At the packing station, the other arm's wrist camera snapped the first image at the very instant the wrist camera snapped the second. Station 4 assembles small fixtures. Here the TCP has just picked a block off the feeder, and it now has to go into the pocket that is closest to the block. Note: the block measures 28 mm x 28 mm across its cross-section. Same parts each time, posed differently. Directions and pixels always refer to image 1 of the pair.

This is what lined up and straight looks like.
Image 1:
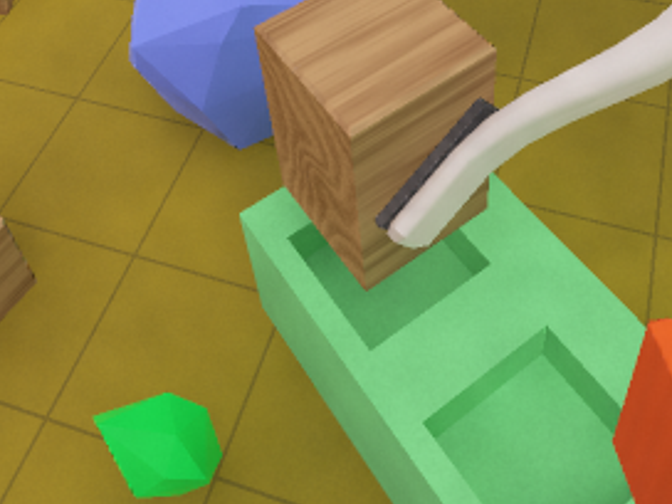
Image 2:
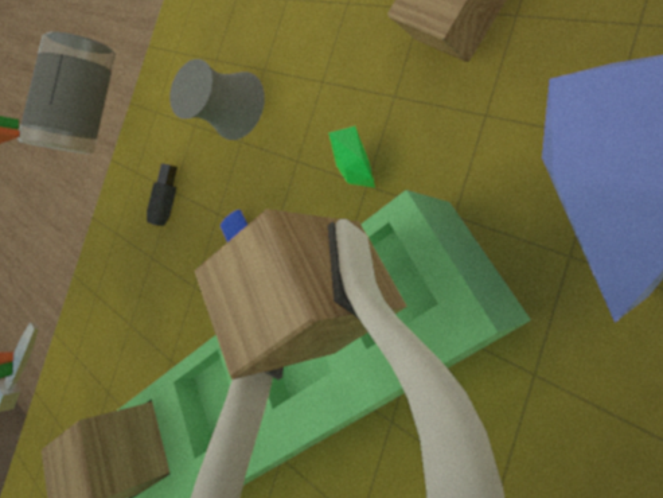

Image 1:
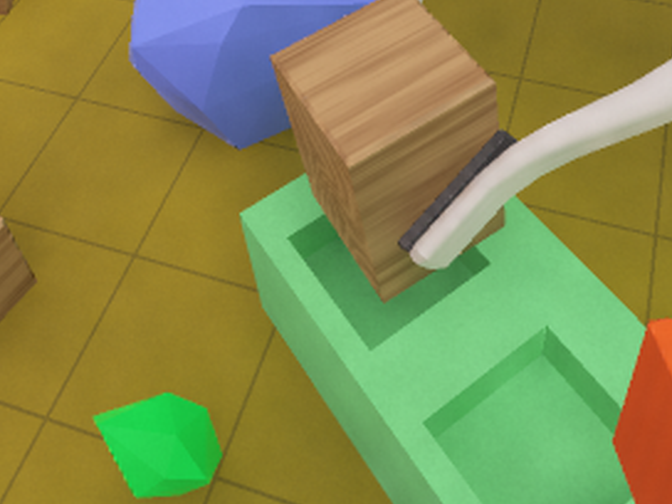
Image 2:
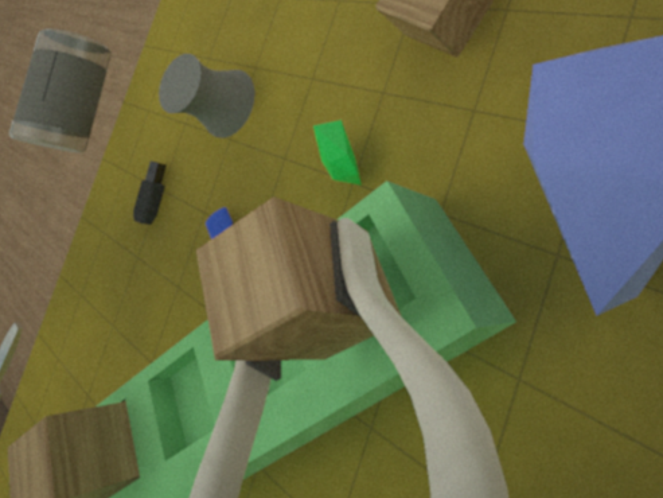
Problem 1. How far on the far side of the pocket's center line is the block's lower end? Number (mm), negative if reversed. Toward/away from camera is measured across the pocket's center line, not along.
2.8
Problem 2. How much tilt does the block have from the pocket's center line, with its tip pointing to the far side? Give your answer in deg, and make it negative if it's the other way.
1
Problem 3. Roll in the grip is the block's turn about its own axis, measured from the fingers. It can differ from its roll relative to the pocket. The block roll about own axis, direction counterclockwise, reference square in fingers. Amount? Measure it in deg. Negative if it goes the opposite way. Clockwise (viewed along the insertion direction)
-5
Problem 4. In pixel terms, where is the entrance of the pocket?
(387, 250)
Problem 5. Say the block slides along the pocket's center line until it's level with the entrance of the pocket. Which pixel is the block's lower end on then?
(408, 237)
